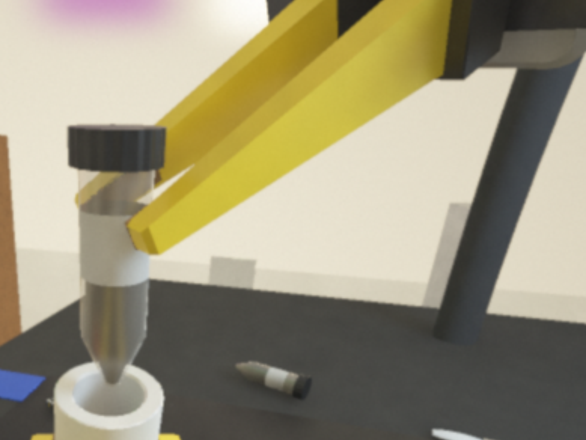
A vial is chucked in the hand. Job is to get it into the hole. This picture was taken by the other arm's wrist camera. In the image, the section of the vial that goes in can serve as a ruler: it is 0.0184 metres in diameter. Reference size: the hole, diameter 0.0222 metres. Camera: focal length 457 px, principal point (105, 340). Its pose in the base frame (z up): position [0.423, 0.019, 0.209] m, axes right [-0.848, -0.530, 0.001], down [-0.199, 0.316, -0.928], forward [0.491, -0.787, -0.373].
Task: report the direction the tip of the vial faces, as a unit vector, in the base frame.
[0.06, -0.09, -0.99]

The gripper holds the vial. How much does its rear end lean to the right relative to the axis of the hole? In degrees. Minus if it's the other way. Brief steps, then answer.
Tip at (112, 382)
50 mm back along its center line: (115, 216)
If it were straight, that would be at (122, 219)
The difference has a component of 7.0 px to the left
At about 4.01 px/mm, that's 7.0 / 4.01 = 1.7 mm
Its rear end leans asin(1.7 / 50) = 2° that way, so its tip points to the right
=> -2

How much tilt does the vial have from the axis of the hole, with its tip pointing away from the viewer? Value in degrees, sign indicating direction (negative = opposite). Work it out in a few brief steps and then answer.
If it were straight, the vial would be seen about 54° from end-on
It's seen about 57° from end-on
Its rear end leans 57 - 54 = 3° away from the viewer, so its tip points toward the viewer
=> -3

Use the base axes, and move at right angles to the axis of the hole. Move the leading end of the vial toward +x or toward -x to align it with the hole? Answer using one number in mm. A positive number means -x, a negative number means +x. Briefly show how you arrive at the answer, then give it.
Move to the right ≈ -0.9 mm, along [-0.87, -0.50, -0.05]
Move away from the viewer ≈ -0.6 mm, along [0.49, -0.86, 0.16]
x: -0.9 × -0.87 + -0.6 × 0.49 = 0.5 mm
=> -0.5

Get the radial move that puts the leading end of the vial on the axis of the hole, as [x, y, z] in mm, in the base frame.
[0.5, 1.0, -0.1]
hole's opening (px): (108, 391)
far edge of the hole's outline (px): (110, 370)
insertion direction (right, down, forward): [-0.04, 0.86, 0.51]
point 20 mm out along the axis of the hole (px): (111, 334)
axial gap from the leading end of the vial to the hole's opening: 2.8 mm
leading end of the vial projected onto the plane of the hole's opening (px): (111, 390)
